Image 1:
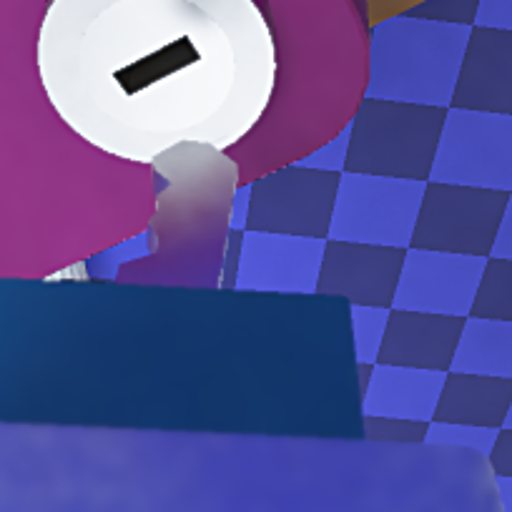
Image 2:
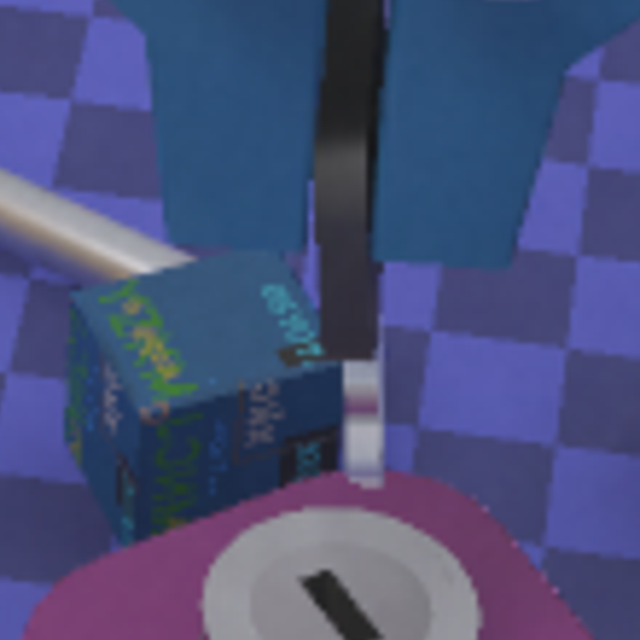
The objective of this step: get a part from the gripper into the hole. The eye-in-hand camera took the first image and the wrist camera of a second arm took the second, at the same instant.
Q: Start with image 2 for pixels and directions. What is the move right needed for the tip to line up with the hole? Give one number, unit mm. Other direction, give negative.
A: -1
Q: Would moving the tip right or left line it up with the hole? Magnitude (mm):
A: left, 1 mm
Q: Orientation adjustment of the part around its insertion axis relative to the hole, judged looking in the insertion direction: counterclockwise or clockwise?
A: counterclockwise
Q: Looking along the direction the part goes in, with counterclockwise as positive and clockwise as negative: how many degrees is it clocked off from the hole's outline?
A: -34°
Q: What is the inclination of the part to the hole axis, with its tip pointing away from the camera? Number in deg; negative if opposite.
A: +4
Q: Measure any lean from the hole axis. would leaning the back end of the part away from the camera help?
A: yes
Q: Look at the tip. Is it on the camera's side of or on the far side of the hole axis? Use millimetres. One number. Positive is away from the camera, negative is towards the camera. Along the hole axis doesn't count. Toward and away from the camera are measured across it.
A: +4
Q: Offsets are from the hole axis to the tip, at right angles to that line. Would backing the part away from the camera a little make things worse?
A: Yes
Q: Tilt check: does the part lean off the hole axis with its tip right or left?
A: right
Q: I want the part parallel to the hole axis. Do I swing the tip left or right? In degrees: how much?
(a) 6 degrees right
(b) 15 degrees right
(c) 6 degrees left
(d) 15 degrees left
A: c
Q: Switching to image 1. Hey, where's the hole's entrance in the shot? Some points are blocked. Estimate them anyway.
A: (156,65)
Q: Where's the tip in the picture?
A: (195,153)
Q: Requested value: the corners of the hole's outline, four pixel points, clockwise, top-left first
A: (110,73), (186,33), (203,58), (128,96)
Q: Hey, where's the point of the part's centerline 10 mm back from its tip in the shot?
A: (181,221)
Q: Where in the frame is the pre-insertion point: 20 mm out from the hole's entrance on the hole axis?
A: (141,216)
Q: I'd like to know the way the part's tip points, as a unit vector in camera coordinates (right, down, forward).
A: [0.08, -0.69, 0.72]
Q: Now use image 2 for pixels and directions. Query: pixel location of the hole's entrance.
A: (340,609)
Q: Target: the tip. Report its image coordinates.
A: (367,472)
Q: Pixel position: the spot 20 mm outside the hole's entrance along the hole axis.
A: (362,416)
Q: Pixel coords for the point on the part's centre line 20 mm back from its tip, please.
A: (358,283)
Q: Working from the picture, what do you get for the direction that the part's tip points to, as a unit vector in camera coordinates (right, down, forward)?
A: [0.10, 0.62, 0.78]
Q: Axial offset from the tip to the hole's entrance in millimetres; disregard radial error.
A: 11 mm
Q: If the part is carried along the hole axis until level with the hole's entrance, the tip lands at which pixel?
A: (355,572)
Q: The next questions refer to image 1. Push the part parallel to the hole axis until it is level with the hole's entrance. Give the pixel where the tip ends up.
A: (200,78)
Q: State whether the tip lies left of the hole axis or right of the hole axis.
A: right
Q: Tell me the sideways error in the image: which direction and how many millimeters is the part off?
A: Right, 4 mm
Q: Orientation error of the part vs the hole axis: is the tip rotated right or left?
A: right
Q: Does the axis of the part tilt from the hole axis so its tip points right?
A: yes
